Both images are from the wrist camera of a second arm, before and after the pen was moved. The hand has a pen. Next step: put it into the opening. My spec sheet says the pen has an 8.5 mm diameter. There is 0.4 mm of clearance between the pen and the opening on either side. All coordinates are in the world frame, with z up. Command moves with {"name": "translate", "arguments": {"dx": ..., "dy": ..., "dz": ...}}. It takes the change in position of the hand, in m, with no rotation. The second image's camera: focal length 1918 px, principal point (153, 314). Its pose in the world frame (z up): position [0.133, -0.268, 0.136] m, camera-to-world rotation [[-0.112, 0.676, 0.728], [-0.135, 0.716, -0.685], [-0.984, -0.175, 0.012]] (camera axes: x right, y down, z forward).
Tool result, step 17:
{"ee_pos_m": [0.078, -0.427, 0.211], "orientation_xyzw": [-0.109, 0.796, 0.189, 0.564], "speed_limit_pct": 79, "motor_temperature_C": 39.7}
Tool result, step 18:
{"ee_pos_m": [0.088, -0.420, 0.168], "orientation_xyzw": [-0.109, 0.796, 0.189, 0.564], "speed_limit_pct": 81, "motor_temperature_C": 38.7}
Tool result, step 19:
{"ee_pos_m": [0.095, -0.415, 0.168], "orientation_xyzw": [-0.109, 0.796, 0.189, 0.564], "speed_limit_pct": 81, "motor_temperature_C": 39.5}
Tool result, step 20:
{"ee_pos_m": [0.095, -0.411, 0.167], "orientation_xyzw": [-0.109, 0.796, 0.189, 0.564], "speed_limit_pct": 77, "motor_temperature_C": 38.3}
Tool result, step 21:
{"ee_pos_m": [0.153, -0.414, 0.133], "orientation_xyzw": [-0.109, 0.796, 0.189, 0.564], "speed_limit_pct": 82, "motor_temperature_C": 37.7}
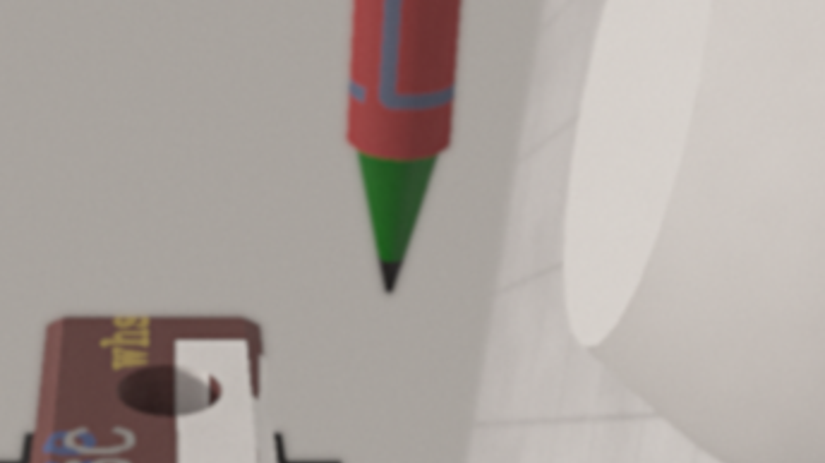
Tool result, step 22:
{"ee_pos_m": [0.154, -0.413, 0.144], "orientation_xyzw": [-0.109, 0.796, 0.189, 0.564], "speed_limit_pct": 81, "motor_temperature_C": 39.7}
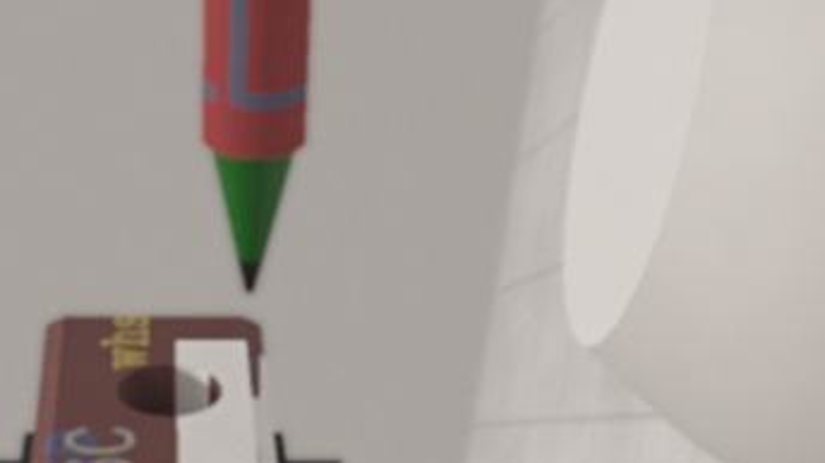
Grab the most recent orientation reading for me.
[-0.109, 0.796, 0.189, 0.564]
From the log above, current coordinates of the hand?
[0.154, -0.413, 0.144]
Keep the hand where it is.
{"name": "translate", "arguments": {"dx": 0.000, "dy": 0.000, "dz": 0.000}}
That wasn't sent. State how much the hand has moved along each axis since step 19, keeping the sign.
[0.059, 0.002, -0.024]
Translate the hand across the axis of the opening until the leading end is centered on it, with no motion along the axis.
{"name": "translate", "arguments": {"dx": 0.001, "dy": 0.000, "dz": 0.007}}
